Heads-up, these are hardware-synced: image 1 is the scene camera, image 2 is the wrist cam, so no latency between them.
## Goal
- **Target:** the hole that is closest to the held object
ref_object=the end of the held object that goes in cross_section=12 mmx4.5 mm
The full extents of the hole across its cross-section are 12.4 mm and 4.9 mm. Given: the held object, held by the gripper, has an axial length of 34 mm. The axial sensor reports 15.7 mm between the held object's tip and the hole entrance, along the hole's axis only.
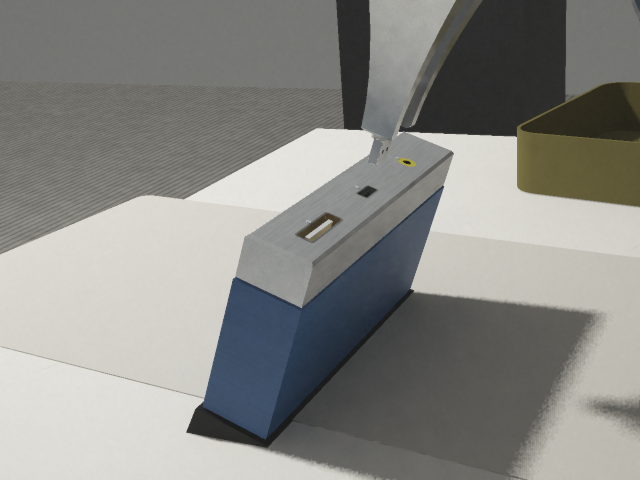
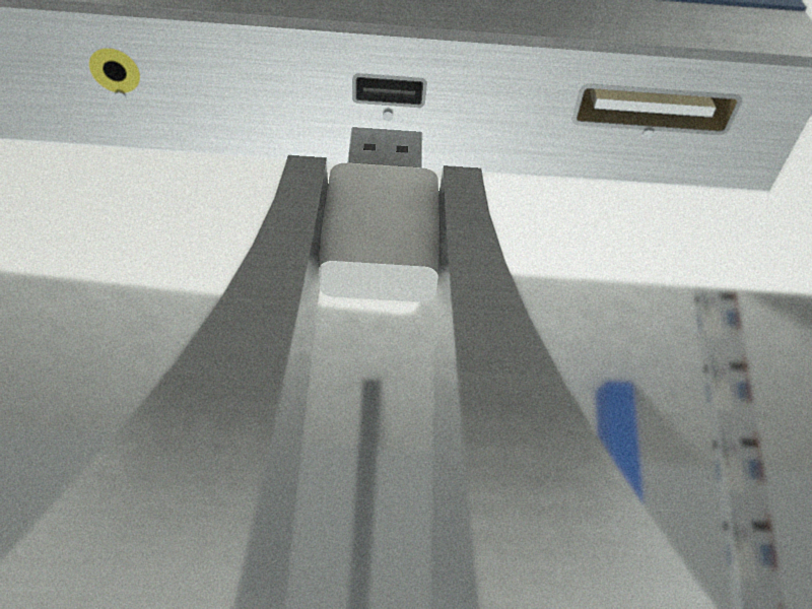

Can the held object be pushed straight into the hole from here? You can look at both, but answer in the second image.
Yes. It's lined up and straight, so guide it straight in.
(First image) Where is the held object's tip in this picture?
(376, 160)
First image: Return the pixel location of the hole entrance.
(367, 191)
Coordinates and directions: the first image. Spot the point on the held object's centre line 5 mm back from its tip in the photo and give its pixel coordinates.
(379, 150)
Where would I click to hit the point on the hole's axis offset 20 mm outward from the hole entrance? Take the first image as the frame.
(379, 151)
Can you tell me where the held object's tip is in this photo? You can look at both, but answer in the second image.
(386, 139)
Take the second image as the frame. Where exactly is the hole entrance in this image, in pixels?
(389, 90)
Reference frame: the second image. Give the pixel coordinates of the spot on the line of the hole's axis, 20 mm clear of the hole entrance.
(385, 155)
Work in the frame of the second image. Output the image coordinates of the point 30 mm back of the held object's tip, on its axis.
(379, 261)
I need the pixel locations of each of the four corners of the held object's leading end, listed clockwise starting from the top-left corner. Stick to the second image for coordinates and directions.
(351, 125), (422, 130), (420, 152), (350, 148)
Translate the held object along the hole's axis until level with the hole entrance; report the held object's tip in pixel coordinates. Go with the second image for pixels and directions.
(389, 90)
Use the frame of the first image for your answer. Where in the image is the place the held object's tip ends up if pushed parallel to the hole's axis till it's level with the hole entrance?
(367, 191)
